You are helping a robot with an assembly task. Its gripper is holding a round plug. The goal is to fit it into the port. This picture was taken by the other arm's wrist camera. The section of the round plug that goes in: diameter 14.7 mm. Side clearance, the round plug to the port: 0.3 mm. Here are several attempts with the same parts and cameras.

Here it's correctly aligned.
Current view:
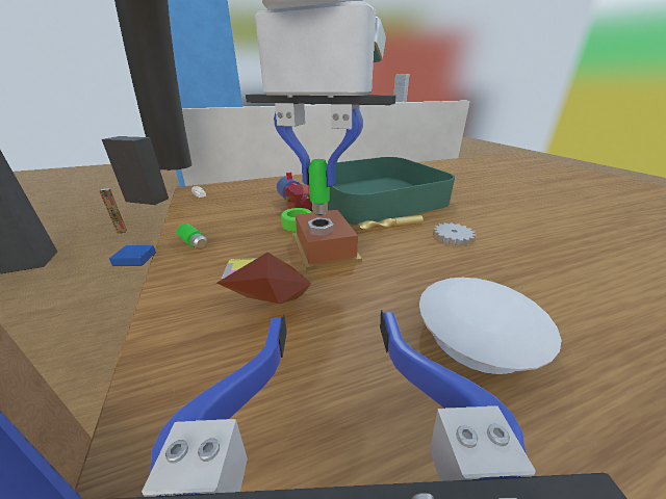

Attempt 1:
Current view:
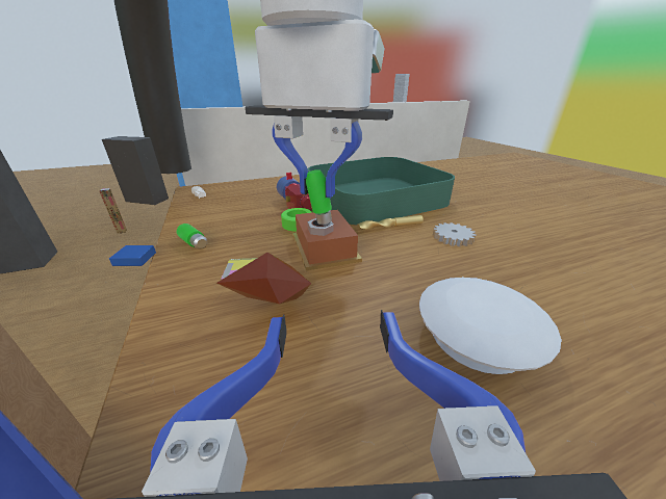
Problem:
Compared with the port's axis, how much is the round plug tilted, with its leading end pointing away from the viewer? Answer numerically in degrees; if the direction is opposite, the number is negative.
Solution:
-2
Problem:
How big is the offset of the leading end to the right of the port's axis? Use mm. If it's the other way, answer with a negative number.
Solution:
4.6
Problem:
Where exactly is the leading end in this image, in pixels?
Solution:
(325, 223)
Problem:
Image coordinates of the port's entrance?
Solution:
(320, 222)
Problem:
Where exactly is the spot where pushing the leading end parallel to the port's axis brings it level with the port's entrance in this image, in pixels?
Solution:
(325, 224)
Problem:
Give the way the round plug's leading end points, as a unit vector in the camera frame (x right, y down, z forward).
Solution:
[0.19, 0.86, 0.47]

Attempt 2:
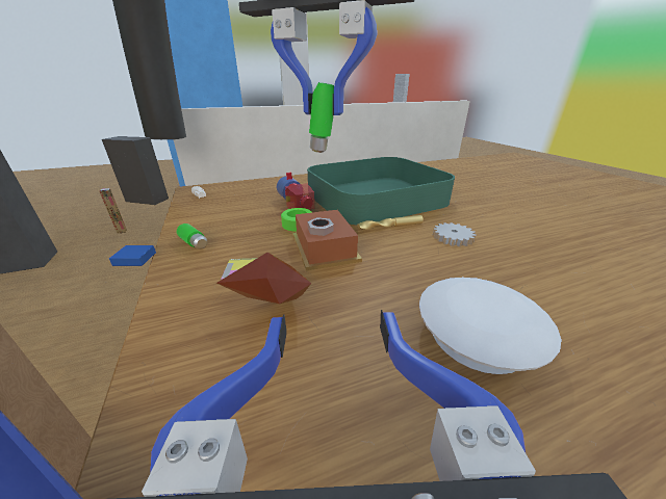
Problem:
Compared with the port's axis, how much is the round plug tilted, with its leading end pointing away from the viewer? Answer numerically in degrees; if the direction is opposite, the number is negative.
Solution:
4
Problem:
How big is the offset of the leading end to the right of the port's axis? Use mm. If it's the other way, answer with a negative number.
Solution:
-0.4
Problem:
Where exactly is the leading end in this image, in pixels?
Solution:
(317, 150)
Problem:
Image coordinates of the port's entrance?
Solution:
(320, 222)
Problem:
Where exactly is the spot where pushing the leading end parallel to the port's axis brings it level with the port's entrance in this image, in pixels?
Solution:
(320, 223)
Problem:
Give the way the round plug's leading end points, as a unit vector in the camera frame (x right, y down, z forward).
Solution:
[-0.15, 0.83, 0.54]

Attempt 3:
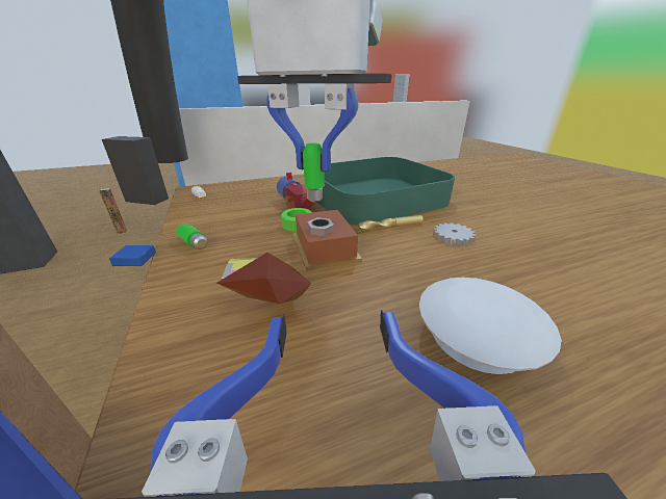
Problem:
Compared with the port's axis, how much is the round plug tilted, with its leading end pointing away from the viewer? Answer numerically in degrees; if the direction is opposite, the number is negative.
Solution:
0
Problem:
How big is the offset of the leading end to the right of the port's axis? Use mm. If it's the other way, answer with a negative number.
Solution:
-4.4
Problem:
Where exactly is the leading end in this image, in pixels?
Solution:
(315, 200)
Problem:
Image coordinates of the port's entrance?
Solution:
(320, 222)
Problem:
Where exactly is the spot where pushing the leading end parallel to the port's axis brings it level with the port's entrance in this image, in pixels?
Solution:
(315, 222)
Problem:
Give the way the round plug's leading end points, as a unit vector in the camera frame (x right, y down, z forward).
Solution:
[0.00, 0.86, 0.50]

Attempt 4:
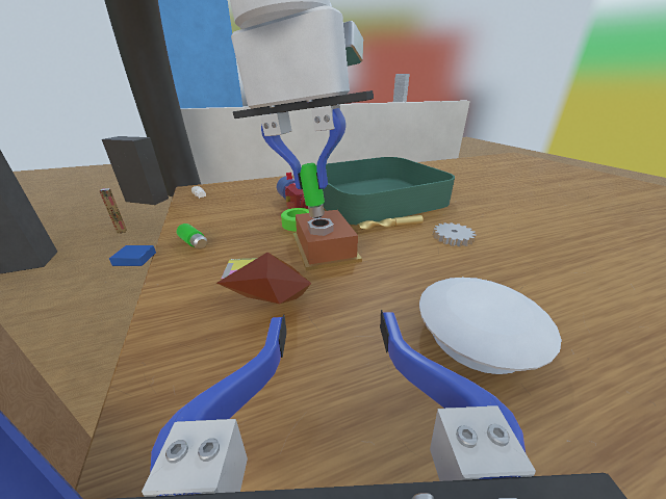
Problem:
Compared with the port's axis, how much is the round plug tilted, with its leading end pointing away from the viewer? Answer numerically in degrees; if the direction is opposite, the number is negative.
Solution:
-3
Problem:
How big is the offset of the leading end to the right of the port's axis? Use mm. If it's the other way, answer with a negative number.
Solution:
-2.9
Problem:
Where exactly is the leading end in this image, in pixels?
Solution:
(317, 216)
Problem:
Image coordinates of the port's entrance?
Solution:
(320, 222)
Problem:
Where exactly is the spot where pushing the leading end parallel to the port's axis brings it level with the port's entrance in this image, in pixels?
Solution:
(317, 221)
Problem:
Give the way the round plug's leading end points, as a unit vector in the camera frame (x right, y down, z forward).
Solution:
[0.13, 0.88, 0.46]

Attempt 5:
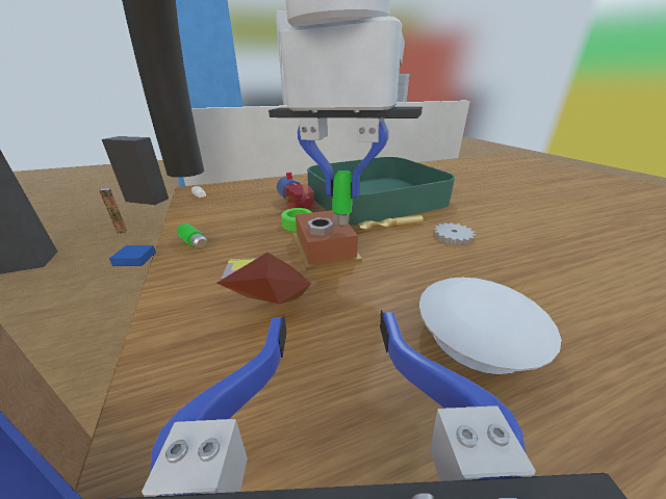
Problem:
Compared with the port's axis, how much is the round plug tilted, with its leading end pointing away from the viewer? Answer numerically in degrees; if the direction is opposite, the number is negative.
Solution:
-2
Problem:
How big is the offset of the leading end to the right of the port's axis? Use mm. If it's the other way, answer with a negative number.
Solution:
20.1
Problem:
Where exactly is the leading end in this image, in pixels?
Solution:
(341, 224)
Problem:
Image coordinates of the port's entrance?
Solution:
(320, 222)
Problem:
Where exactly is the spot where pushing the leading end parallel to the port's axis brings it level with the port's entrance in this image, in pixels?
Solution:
(341, 224)
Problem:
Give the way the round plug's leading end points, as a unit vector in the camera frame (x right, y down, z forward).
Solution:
[-0.04, 0.88, 0.47]
